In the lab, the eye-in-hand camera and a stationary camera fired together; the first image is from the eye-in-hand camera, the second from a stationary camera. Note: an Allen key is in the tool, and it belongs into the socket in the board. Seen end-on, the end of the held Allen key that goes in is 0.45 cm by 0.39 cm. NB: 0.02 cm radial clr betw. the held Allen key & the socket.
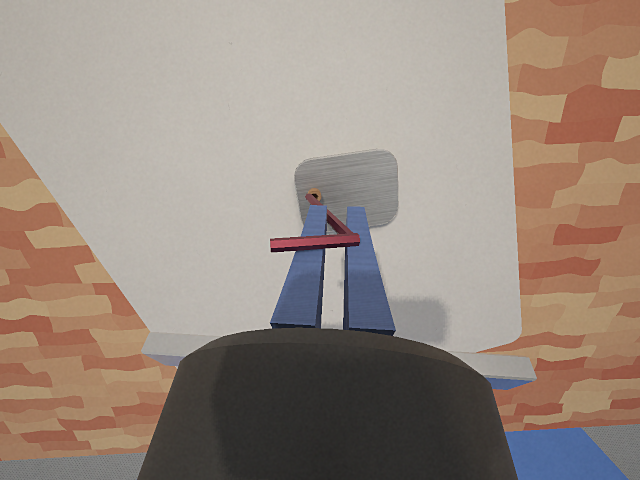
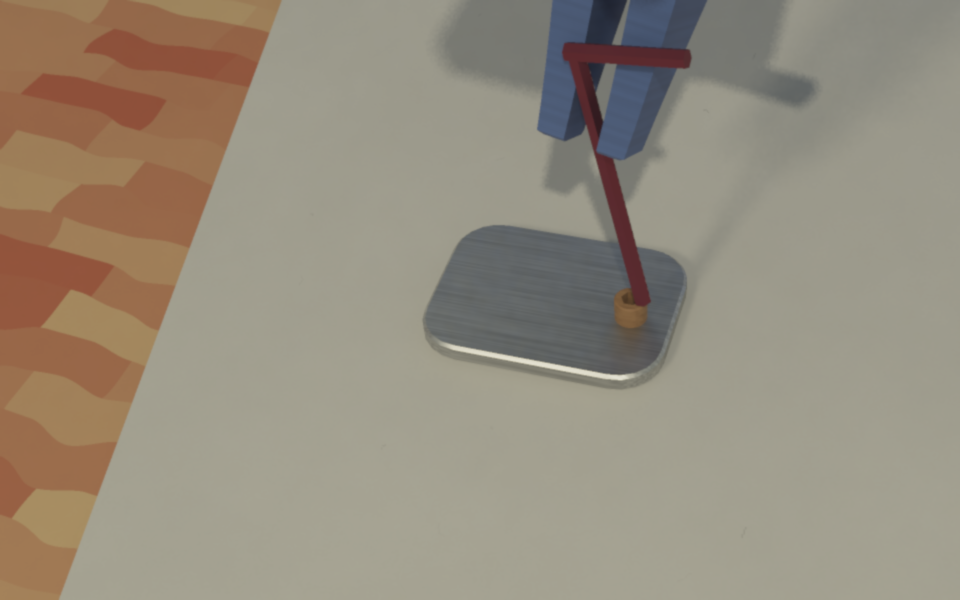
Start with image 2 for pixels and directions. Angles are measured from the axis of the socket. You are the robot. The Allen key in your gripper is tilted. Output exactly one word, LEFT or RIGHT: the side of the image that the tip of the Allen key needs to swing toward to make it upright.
LEFT
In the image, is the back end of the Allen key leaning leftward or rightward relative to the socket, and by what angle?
Leftward, 11°
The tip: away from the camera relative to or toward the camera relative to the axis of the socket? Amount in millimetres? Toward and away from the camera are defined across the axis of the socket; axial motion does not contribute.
Toward, 1.7 mm
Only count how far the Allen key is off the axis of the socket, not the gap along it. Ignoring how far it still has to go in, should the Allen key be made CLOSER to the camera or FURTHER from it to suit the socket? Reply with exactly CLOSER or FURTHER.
FURTHER
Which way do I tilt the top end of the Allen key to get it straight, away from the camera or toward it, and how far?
Toward the camera, 3 degrees
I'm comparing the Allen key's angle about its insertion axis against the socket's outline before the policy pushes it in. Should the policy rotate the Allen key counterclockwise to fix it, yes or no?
Yes.
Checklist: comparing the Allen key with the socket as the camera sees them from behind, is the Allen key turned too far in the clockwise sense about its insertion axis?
Yes
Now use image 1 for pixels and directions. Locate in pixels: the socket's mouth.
(314, 197)
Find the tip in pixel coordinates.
(308, 196)
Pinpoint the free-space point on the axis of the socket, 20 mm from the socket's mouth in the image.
(314, 205)
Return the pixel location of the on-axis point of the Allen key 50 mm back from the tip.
(330, 219)
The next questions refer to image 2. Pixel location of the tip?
(643, 301)
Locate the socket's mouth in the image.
(630, 298)
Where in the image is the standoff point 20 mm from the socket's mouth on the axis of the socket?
(629, 240)
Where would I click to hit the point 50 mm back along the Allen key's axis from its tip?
(600, 144)
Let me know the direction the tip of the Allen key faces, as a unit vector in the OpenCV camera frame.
[0.26, 0.72, 0.64]
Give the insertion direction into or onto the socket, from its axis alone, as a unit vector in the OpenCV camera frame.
[0.07, 0.70, 0.71]
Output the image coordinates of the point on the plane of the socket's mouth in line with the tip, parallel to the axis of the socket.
(643, 303)
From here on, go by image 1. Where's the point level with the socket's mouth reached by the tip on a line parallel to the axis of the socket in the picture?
(308, 196)
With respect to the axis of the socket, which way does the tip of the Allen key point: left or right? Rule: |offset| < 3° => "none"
Left
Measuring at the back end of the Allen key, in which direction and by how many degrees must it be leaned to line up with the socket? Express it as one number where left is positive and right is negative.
+11°
